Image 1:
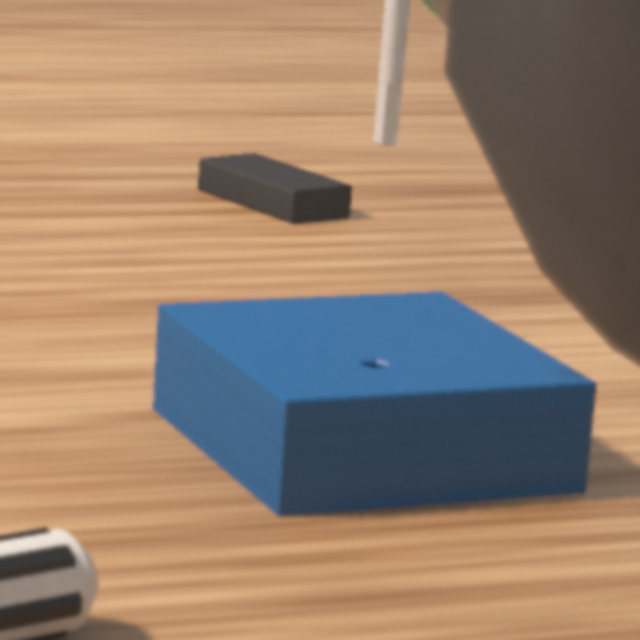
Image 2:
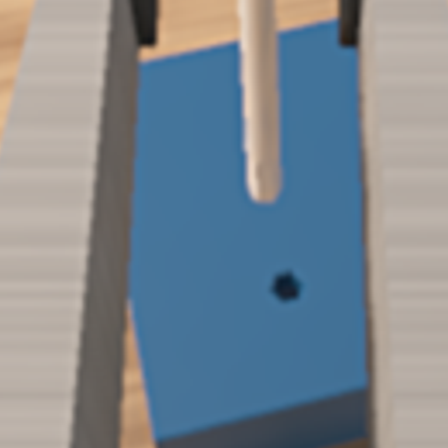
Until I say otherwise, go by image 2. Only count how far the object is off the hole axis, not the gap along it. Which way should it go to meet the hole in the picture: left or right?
Right
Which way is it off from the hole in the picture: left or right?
Left
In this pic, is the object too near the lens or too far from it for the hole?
Too near
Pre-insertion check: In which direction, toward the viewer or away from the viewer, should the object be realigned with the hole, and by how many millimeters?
Away from the viewer, 4.3 mm
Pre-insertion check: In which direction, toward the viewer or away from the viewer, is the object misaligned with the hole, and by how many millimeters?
Toward the viewer, 4.3 mm
